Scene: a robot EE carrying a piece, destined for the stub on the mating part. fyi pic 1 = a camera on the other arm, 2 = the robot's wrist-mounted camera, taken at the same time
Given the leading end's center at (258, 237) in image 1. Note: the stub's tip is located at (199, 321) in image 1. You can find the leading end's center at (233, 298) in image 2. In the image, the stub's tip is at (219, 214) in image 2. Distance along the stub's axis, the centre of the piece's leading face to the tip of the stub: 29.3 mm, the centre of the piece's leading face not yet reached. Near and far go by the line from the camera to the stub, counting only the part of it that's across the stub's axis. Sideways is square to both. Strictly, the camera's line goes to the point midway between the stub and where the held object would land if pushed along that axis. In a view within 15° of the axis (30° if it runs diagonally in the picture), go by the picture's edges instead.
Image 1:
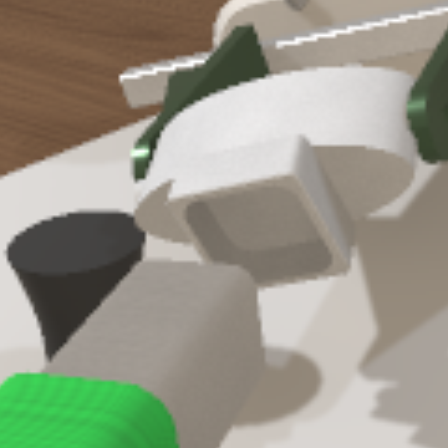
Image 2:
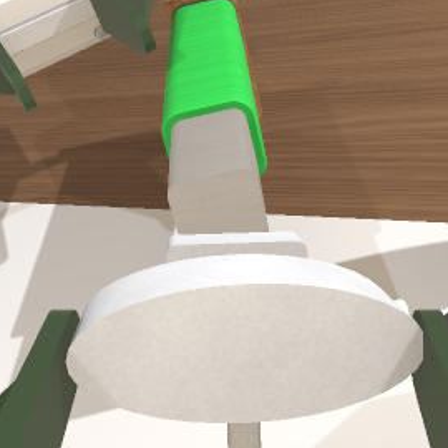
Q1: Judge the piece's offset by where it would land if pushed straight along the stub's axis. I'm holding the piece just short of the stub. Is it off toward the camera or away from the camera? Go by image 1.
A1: It's off away from the camera.
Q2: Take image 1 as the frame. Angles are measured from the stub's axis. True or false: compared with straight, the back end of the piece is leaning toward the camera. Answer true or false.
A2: true
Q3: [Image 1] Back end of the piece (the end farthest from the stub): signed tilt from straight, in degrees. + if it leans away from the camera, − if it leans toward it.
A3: -11°
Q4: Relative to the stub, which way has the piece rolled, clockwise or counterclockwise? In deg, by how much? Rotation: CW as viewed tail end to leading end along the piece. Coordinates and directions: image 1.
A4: 13° clockwise
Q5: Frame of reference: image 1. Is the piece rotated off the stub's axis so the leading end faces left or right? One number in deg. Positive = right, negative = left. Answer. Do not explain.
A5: 17
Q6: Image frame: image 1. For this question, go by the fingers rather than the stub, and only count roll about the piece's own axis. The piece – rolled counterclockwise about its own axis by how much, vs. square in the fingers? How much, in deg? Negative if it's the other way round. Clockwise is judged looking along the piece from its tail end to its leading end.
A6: 1
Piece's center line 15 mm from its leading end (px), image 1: (273, 174)
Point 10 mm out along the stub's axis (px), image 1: (223, 288)
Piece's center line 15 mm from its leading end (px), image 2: (241, 323)
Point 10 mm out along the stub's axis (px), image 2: (220, 239)
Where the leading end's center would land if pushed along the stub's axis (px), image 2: (227, 217)
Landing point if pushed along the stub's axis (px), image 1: (190, 327)
